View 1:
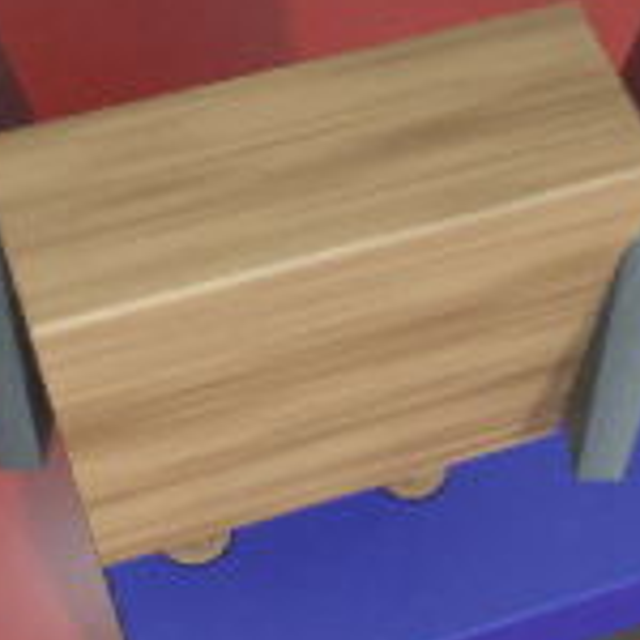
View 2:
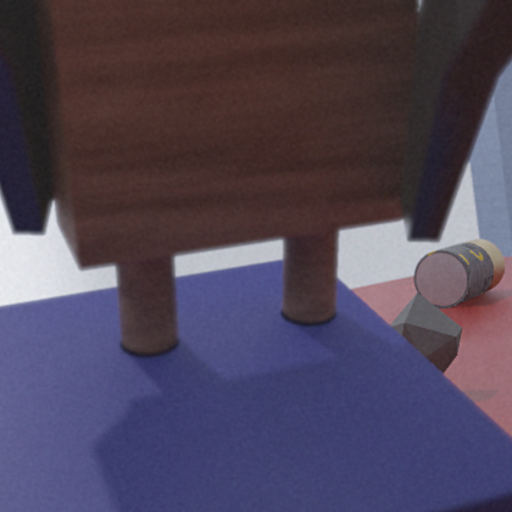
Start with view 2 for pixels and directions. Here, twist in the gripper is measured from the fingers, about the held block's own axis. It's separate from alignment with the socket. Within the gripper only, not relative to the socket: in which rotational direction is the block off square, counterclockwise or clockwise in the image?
Counterclockwise
